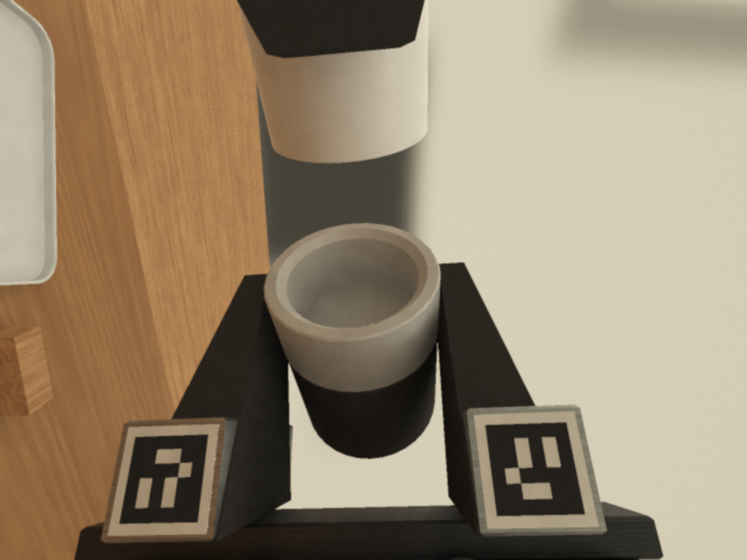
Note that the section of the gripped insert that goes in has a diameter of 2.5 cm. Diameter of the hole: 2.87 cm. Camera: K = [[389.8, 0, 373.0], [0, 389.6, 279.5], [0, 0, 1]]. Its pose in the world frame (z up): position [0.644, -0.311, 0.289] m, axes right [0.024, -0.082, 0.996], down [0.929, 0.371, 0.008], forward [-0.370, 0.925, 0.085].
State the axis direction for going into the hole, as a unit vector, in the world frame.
[0.45, 0.88, 0.14]
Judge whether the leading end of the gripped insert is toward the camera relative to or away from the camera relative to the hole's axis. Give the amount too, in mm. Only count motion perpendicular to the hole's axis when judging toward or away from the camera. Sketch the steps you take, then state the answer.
Leading end at [349, 132], hole at [351, 271]
Gap along the axis ≈ 29.4 mm
Pushed straight in, it lands at [366, 270]
Its miss has a component of 1.3 px toward the camera
Scale that way ≈ 3.04 px/mm
Offset = 1.3 / 3.04 = 0.4 mm
So: 0.4 mm toward
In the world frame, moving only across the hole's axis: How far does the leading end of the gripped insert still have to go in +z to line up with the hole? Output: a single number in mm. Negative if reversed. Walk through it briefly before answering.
Move right ≈ -3.2 mm, along [-0.12, -0.10, 0.99]
Move away from the camera ≈ 0.4 mm, along [-0.89, 0.46, -0.06]
z: -3.2 × 0.99 + 0.4 × -0.06 = -3.2 mm
So: -3.2
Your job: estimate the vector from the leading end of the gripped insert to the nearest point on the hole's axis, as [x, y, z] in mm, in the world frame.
[0.0, 0.5, -3.2]
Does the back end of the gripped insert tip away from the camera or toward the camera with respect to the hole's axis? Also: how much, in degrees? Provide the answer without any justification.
3 deg away
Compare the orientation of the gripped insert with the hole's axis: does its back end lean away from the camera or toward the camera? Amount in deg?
3 deg away
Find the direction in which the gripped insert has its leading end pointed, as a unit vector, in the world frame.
[0.50, 0.86, 0.14]
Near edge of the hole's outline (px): [357, 320]
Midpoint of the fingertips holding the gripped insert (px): [351, 17]
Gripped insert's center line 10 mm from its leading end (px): [341, 62]
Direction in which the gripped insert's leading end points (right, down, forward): [0.08, 0.78, 0.62]
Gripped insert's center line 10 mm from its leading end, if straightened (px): [340, 63]
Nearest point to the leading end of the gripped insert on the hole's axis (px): [329, 134]
